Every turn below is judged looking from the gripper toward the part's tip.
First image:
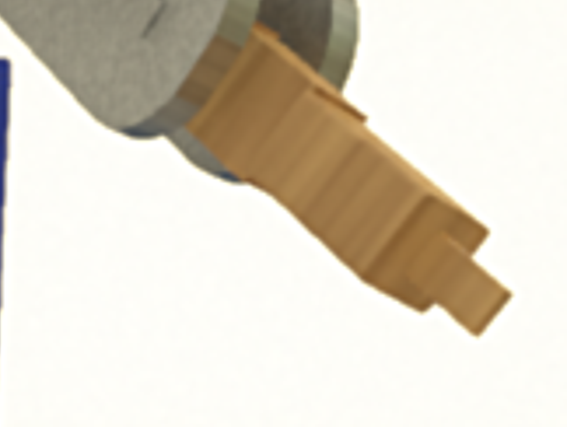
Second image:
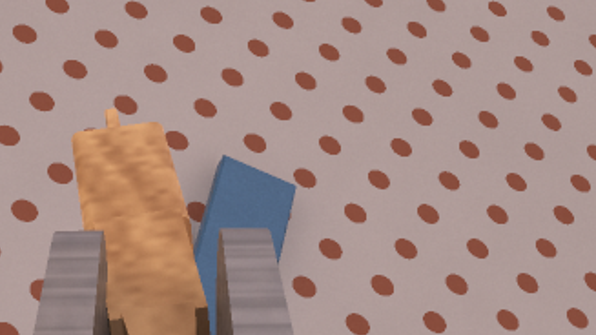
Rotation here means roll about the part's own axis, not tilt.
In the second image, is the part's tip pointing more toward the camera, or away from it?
away
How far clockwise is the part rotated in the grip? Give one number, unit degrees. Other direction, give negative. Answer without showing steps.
-5
